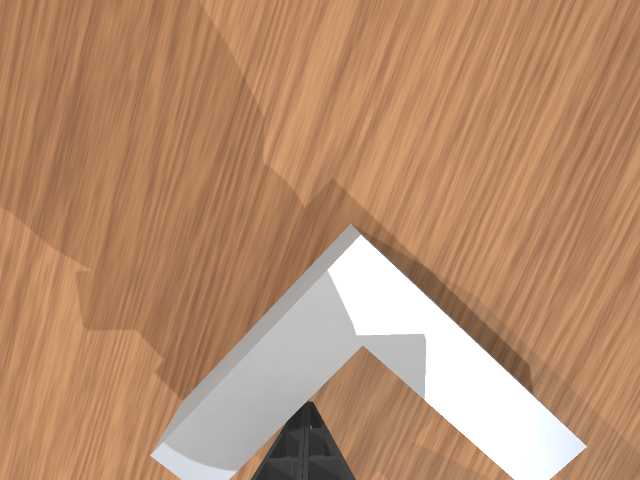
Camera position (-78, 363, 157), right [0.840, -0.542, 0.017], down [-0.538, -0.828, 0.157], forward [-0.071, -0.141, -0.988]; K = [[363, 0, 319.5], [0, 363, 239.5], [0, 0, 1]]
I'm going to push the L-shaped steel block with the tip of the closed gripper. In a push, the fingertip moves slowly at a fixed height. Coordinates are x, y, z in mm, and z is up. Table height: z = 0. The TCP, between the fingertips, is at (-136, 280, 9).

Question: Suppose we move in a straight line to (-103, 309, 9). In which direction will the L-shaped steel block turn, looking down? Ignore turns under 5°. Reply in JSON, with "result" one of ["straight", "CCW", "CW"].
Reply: {"result": "CW"}

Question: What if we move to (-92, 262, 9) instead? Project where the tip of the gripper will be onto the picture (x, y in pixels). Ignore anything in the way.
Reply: (410, 392)

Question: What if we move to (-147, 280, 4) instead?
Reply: (286, 417)

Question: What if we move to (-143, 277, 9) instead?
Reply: (297, 425)

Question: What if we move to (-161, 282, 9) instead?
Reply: (257, 436)
